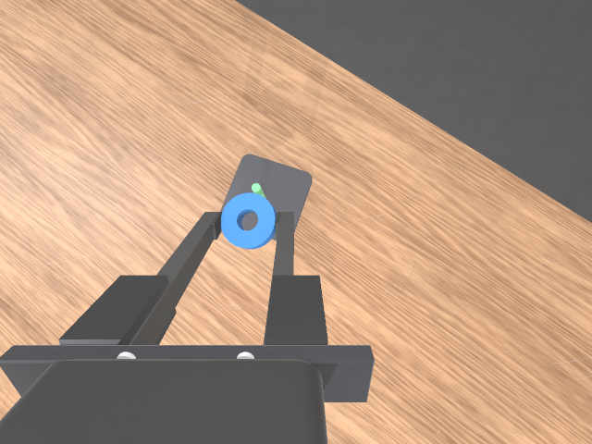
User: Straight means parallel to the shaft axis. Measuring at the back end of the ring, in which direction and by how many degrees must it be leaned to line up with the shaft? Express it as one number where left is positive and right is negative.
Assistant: -6.3°

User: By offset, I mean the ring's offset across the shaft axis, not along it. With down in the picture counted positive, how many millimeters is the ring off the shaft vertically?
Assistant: 28.8 mm

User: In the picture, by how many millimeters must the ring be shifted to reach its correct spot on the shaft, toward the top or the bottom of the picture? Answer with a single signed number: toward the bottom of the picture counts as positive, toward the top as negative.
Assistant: -28.8 mm

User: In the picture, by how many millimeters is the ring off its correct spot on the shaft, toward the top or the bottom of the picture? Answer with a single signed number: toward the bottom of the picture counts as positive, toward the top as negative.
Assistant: +28.8 mm
